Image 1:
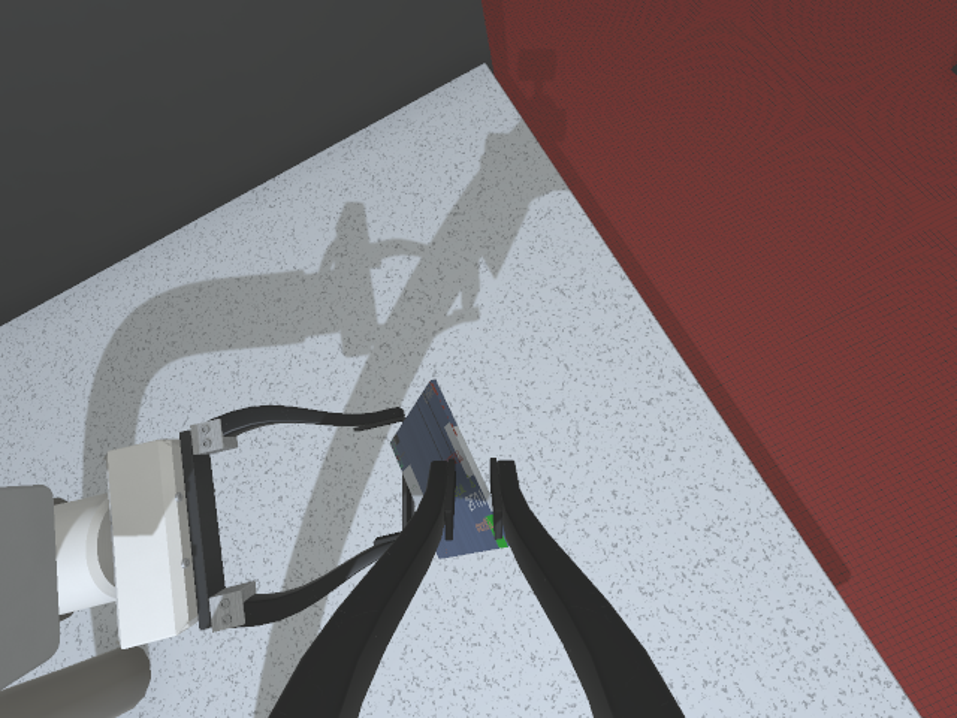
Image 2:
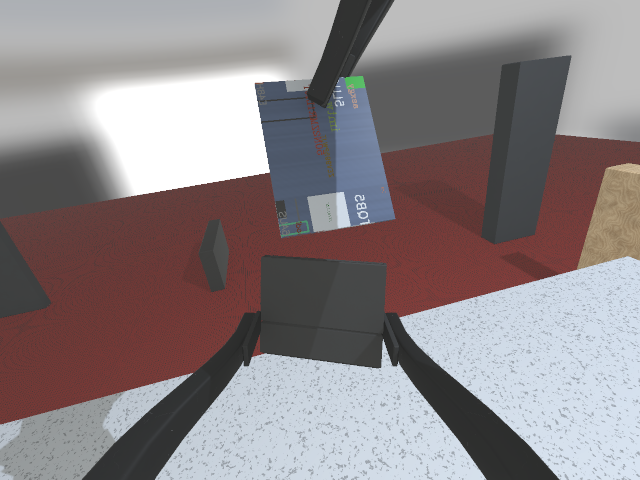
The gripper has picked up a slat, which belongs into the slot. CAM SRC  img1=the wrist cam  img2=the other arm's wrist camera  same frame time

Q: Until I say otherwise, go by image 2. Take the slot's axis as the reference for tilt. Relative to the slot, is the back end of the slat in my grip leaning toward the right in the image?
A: No
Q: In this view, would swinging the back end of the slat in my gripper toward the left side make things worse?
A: Yes
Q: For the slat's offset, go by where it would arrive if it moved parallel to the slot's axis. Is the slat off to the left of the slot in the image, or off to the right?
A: It's off to the right.
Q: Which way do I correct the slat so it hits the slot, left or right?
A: left
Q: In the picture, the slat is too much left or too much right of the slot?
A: Too much right
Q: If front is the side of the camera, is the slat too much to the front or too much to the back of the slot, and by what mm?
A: Too much to the back, 1 mm.
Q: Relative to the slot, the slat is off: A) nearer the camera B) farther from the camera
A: B
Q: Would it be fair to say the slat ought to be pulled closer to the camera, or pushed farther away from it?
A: pulled
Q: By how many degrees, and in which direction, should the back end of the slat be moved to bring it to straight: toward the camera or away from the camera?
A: 13°, toward the camera
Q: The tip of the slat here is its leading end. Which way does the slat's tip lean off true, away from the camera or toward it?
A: Toward
